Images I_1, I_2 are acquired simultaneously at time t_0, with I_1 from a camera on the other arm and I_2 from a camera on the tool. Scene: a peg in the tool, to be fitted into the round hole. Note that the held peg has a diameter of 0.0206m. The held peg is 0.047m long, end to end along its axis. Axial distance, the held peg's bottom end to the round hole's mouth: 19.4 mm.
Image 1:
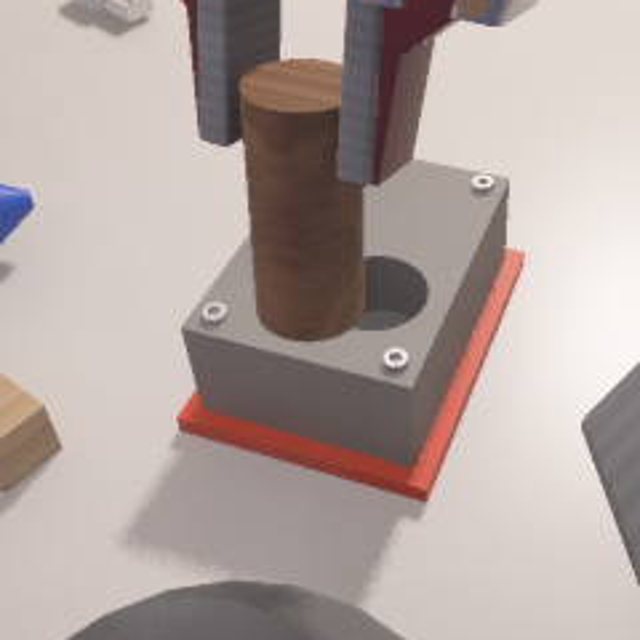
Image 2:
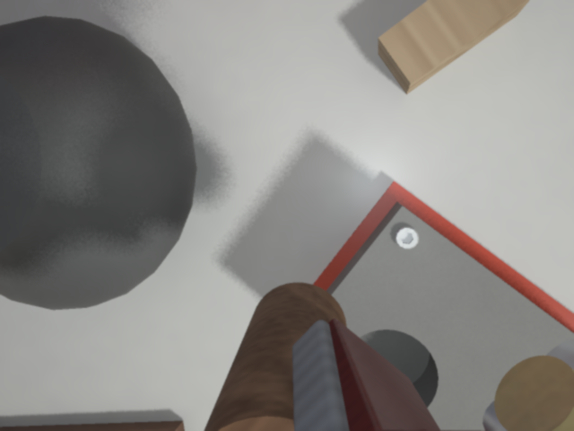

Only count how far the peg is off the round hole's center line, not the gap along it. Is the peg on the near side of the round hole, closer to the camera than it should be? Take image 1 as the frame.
Yes

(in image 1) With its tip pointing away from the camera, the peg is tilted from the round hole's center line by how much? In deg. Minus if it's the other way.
-7

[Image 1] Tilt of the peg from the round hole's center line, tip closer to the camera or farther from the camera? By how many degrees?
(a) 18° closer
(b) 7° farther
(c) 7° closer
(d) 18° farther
c

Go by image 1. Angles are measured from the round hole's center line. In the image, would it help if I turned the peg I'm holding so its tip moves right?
Yes
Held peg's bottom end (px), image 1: (310, 308)
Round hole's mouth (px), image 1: (375, 292)
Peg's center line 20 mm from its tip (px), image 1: (307, 220)
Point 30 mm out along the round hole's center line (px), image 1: (368, 186)
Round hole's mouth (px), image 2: (388, 376)
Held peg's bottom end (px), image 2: (298, 328)
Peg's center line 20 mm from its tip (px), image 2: (291, 376)
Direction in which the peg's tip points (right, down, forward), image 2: [0.09, -0.16, 0.98]
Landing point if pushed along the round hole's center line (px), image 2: (311, 304)
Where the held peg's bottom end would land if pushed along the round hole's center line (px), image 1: (319, 374)
